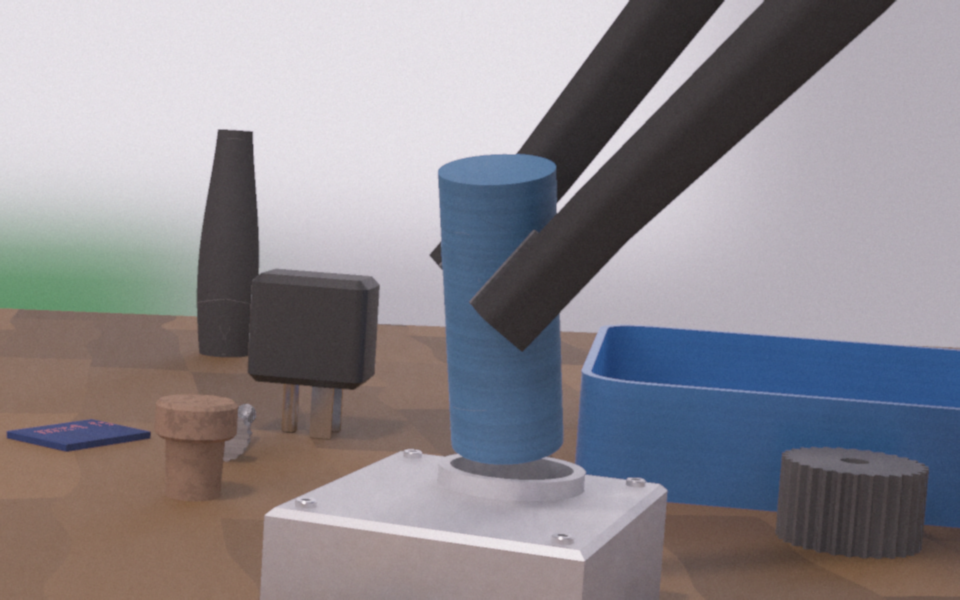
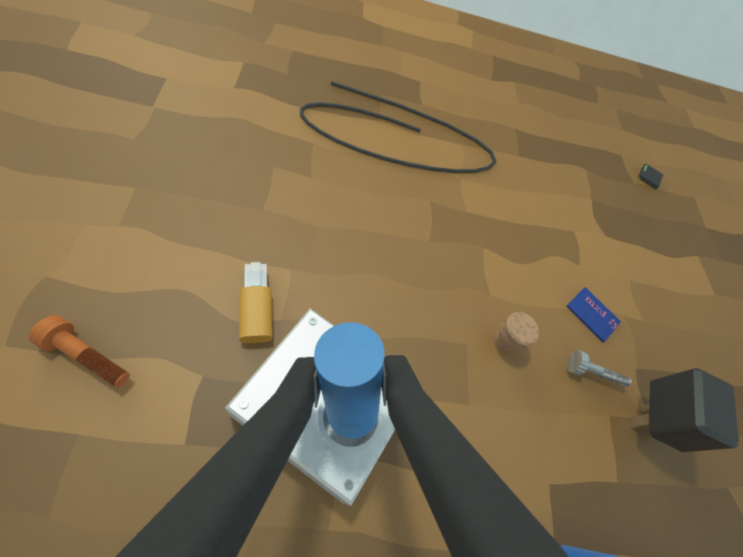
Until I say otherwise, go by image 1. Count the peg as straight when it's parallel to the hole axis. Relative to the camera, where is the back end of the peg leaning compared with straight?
Toward the camera
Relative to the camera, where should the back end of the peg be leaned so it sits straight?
Away from the camera
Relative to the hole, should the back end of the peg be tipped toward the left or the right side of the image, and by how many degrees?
Toward the right side, 6 degrees
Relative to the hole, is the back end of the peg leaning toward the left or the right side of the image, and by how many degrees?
Toward the left side, 6 degrees
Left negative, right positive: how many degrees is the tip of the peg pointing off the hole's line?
6°
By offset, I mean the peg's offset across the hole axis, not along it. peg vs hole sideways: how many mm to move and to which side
1.2 mm, right
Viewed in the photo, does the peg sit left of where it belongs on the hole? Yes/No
Yes
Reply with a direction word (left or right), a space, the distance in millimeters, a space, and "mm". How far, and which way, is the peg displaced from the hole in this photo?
left 1.2 mm
